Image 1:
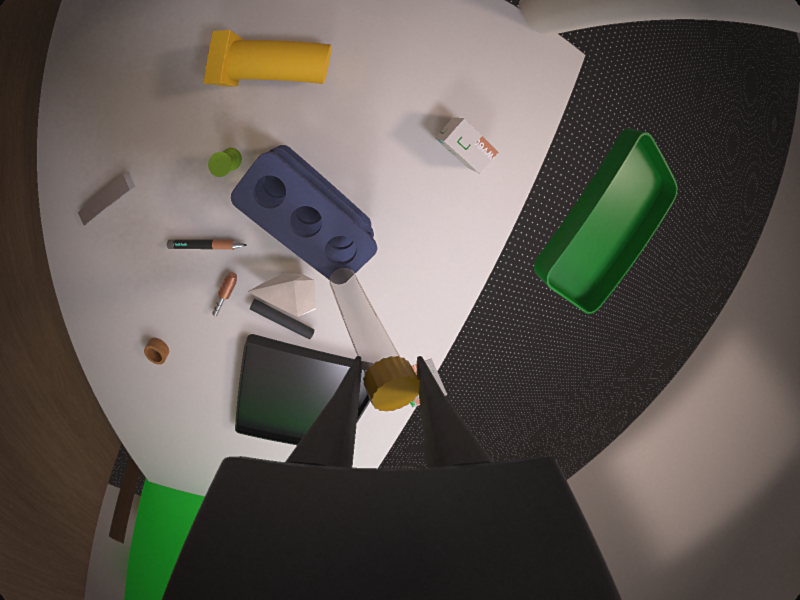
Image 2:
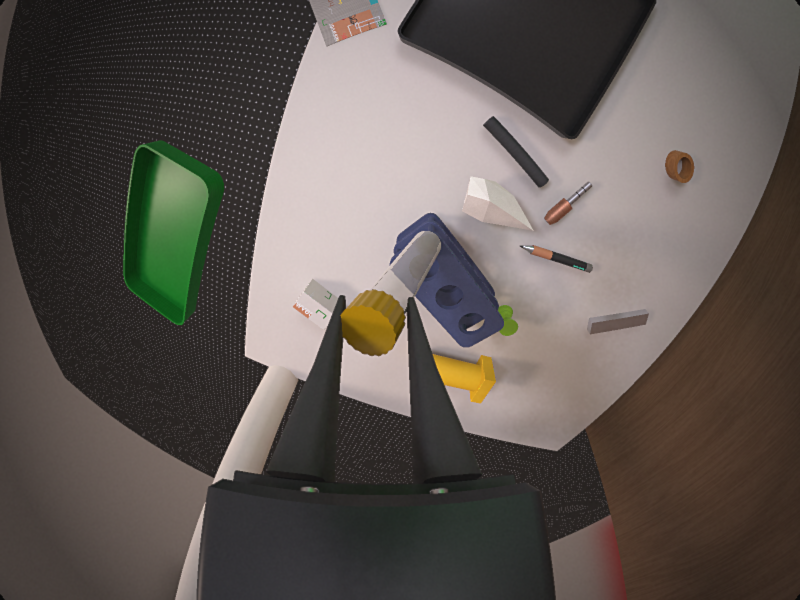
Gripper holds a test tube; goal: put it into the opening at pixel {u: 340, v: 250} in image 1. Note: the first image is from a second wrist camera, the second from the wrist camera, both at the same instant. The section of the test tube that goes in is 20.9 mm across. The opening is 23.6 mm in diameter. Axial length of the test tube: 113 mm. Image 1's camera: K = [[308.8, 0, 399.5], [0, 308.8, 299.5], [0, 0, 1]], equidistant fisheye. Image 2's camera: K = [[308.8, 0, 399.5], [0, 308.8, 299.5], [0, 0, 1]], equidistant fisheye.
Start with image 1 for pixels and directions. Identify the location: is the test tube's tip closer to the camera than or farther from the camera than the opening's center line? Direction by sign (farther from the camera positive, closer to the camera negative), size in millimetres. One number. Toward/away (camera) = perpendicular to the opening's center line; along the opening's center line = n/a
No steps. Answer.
21.8

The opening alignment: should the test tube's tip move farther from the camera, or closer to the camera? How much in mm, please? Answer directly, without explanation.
Closer, 21.8 mm
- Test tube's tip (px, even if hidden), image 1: [342, 279]
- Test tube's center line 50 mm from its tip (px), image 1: [360, 318]
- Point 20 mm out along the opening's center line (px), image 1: [340, 263]
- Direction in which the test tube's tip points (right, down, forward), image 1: [-0.37, -0.54, 0.75]
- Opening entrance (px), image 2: [424, 268]
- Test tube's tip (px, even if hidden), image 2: [427, 244]
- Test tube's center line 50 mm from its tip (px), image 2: [408, 271]
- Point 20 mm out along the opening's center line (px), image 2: [423, 280]
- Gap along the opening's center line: 4.3 mm
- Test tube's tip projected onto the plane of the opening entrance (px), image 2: [427, 241]
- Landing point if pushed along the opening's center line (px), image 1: [342, 276]

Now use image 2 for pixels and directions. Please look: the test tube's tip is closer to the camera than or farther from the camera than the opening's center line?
Closer
